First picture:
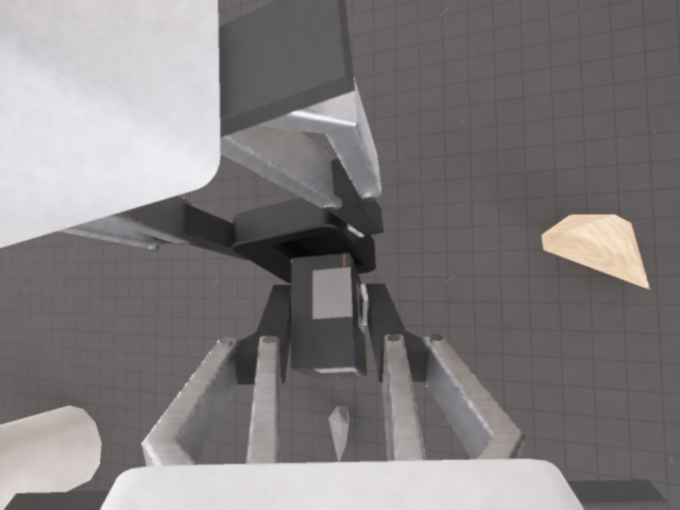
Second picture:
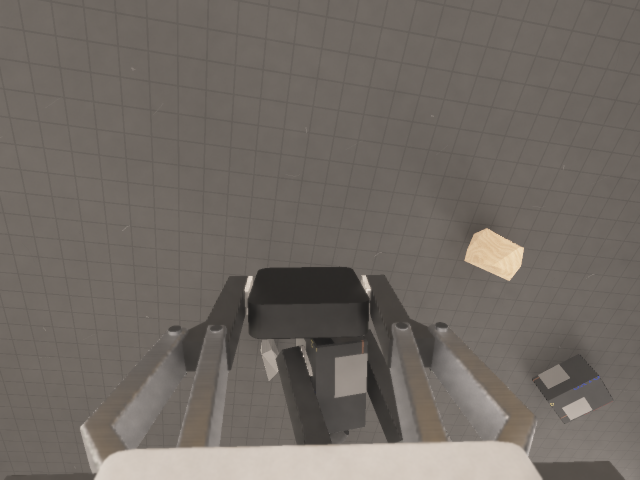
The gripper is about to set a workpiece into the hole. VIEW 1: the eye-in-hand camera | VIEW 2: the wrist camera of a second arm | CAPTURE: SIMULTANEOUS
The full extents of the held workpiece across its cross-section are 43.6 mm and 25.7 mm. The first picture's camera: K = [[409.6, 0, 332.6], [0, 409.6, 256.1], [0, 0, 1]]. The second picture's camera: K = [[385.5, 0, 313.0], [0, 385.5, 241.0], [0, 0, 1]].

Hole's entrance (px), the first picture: (323, 257)
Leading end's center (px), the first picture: (330, 271)
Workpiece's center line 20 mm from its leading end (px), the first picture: (331, 311)
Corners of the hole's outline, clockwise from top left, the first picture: (276, 245), (330, 234), (364, 268), (318, 276)
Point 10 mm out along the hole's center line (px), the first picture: (323, 277)
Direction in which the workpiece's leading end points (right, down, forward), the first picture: [-0.03, -0.93, 0.37]
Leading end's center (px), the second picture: (328, 324)
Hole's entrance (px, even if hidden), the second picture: (322, 312)
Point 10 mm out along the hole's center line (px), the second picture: (322, 330)
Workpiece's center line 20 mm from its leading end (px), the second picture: (328, 359)
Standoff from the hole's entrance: 7 mm
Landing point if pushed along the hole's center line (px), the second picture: (328, 311)
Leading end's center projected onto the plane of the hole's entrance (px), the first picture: (329, 257)
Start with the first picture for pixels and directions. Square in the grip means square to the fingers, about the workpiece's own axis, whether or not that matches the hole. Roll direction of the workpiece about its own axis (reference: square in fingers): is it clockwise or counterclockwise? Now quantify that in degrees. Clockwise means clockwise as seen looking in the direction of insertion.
12.0° counterclockwise
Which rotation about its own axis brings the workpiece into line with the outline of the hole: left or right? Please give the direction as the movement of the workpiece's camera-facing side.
Left
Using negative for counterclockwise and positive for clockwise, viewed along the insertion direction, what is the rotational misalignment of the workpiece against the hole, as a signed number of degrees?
+12.7°
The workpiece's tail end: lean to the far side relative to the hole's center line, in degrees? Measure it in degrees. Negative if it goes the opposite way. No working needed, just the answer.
1.1
